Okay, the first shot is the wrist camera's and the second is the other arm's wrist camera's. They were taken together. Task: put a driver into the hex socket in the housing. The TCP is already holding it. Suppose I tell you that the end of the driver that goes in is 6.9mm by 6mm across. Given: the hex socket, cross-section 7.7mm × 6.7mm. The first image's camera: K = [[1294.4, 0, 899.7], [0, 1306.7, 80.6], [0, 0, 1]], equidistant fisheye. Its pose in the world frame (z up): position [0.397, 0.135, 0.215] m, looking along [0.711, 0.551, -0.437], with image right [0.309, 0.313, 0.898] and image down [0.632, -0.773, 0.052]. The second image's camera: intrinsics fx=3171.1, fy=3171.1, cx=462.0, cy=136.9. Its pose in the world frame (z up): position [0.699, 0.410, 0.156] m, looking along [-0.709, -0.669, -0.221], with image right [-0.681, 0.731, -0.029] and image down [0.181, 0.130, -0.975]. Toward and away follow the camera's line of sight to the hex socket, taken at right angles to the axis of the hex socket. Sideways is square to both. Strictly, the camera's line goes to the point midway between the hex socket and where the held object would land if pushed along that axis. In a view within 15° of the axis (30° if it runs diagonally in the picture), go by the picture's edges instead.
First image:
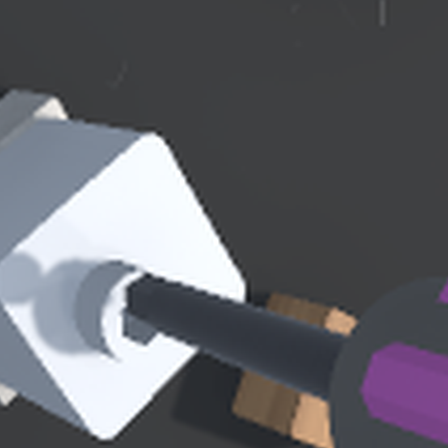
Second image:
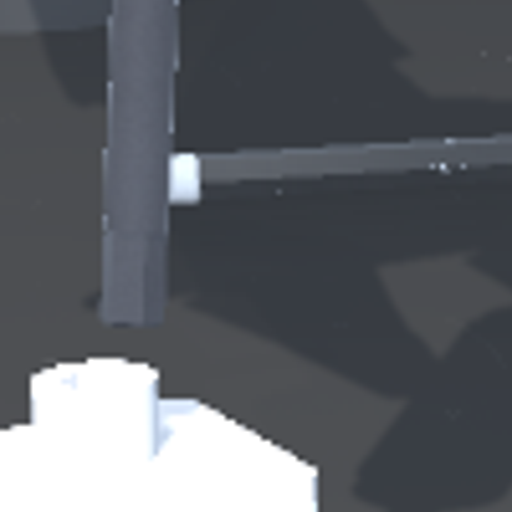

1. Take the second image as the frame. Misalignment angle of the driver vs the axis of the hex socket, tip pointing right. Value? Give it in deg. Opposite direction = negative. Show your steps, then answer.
Tip at [132, 324]
30 mm back along its center line: [143, 40]
If it were straight, that would be at [117, 45]
The difference has a component of 27.1 px right
At about 9.64 px/mm, that's 27.1 / 9.64 = 2.8 mm
Its tail end leans asin(2.8 / 30) = 5° that way, so its tip points left
Answer: -5

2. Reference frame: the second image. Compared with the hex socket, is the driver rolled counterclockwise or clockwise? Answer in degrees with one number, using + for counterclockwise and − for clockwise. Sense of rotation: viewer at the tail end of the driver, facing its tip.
-7

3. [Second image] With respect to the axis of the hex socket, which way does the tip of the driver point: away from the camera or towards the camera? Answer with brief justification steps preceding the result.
If it were straight, the driver would be seen about 74° from end-on
It's seen about 84° from end-on
Its tail end leans 84 - 74 = 10° away from the camera, so its tip points towards the camera
Answer: towards
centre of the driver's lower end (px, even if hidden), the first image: [145, 298]
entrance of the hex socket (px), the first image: [142, 318]
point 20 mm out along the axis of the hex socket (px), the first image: [222, 347]
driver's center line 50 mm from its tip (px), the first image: [316, 361]
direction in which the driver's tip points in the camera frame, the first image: [-0.80, 0.01, 0.59]
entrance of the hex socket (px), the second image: [93, 379]
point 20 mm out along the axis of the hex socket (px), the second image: [83, 194]
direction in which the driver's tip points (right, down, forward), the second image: [-0.04, 1.00, 0.04]
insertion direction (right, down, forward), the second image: [0.03, 0.97, 0.22]
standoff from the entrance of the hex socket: 5.2 mm
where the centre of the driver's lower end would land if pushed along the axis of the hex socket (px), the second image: [134, 372]
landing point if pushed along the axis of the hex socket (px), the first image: [126, 291]
